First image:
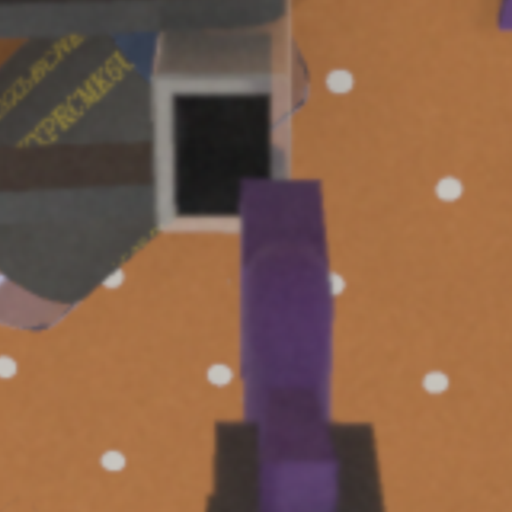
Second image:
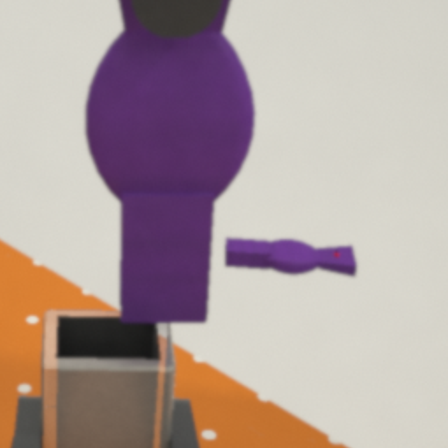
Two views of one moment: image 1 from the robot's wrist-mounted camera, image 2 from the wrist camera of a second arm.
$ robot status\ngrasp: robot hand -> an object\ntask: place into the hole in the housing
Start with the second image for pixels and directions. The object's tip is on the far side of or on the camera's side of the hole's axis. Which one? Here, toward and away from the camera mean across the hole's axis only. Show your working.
The second image: tip at (162, 308), hole at (107, 337)
The first image: tip at (279, 230), hole at (222, 156)
Let g be the gap along the axis, d the offset away from the second image's camera, and s the offset to the right in the second image
s ≈ 7.1 mm
In the second image it looks 4.2 mm out along the axis: 0.82 g + 0.57 d - 0.02 s = 4.2
In the first image it looks 6.2 mm across the axis (right is positive): 1.0 d = 6.2
Solving: g = 1.0 mm, d = 6.2 mm
Final answer: far side
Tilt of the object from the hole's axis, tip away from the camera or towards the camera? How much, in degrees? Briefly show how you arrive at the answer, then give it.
Tip at (162, 308)
30 mm back along its center line: (169, 101)
If it were straight, that would be at (176, 103)
The difference has a component of 2.4 px away from the camera
At about 3.08 px/mm, that's 2.4 / 3.08 = 0.8 mm
Its back end leans asin(0.8 / 30) = 2° that way, so its tip points towards the camera
Final answer: towards, 2 deg
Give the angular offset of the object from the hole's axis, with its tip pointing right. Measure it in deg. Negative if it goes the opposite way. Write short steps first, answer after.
Tip at (162, 308)
30 mm back along its center line: (169, 101)
If it were straight, that would be at (176, 103)
The difference has a component of 6.5 px left
At about 8.15 px/mm, that's 6.5 / 8.15 = 0.8 mm
Its back end leans asin(0.8 / 30) = 2° that way, so its tip points right
Final answer: 2
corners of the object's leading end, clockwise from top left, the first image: (243, 179), (318, 179), (316, 279), (241, 279)
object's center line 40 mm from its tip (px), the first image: (291, 454)
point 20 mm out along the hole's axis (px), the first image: (215, 255)
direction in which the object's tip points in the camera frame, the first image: [-0.01, -0.38, 0.92]
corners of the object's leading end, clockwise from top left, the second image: (121, 293), (200, 294), (204, 323), (122, 322)
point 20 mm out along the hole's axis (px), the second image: (112, 203)
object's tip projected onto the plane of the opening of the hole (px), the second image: (161, 314)
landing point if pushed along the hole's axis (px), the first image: (279, 225)
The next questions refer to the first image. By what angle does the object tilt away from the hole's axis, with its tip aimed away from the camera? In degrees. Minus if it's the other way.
1
